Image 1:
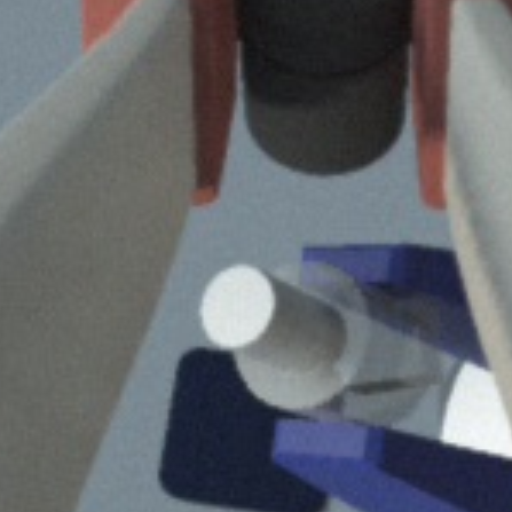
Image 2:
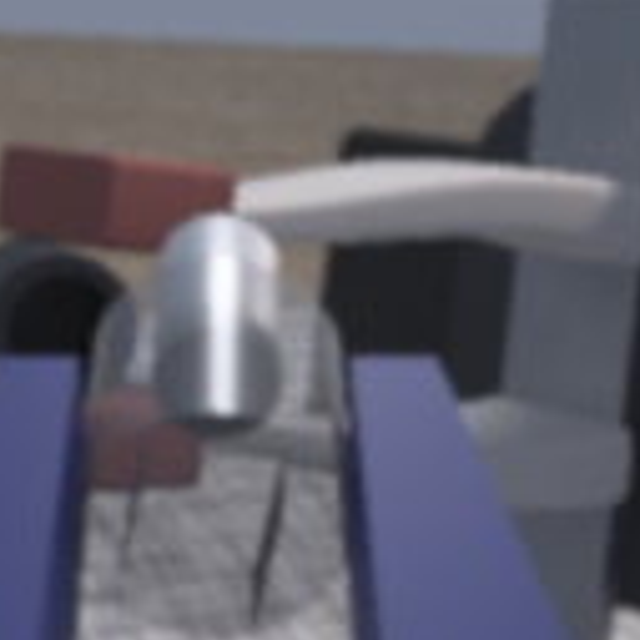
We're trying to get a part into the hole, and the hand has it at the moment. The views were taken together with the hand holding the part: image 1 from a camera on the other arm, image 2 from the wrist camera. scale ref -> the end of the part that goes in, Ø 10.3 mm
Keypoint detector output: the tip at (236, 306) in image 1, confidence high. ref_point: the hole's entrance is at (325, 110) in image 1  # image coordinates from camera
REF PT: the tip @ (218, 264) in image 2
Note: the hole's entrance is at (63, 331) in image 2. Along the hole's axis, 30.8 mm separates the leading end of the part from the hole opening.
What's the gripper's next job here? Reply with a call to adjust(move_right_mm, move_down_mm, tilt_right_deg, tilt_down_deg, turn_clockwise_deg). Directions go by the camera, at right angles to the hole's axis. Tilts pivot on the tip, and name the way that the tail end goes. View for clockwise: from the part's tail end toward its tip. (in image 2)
adjust(-8.1, 9.4, 15, -25, 0)
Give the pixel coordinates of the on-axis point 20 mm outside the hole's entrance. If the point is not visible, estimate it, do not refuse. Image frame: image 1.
(325, 212)
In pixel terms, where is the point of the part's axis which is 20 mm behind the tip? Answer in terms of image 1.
(317, 341)
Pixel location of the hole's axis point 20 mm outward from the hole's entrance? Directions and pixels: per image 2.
(103, 357)
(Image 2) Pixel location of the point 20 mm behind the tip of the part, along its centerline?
(216, 396)
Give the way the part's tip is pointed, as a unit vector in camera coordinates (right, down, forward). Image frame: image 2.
[0.01, -0.43, 0.90]
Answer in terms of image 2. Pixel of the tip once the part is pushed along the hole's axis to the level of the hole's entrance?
(139, 238)
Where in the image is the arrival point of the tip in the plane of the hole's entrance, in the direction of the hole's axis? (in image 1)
(218, 164)
